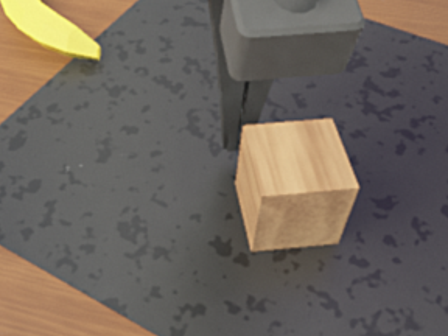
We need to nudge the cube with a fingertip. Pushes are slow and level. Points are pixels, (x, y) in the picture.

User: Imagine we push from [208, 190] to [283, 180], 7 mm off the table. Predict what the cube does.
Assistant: It slides, and turns clockwise by about 40° (seen from above).
